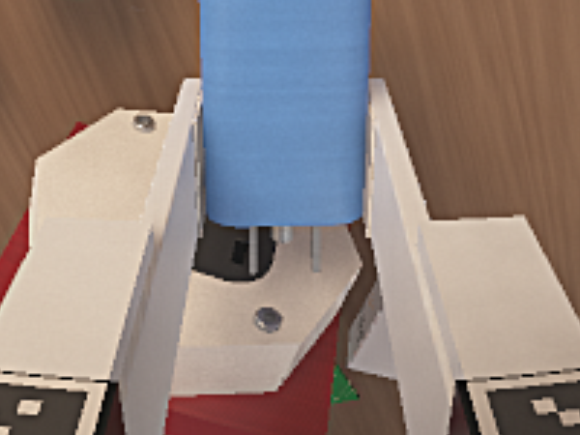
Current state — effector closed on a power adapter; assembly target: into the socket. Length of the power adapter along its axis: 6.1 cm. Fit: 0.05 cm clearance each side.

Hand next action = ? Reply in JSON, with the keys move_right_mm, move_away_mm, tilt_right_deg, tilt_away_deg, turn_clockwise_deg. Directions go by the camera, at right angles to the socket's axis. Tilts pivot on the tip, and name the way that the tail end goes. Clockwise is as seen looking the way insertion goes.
{"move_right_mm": -15.5, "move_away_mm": 12.8, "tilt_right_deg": 19, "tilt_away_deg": -11, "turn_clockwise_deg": 7}
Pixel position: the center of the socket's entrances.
(217, 228)
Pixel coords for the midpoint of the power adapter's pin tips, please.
(283, 252)
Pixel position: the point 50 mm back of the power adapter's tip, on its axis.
(283, 27)
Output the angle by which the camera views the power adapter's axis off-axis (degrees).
57.6°
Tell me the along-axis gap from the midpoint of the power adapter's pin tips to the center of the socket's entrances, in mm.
13 mm
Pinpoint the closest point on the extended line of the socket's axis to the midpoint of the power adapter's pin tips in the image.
(231, 190)
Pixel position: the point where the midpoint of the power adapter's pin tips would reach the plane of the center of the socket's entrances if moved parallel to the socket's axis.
(267, 289)
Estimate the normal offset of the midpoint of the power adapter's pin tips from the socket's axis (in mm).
20 mm
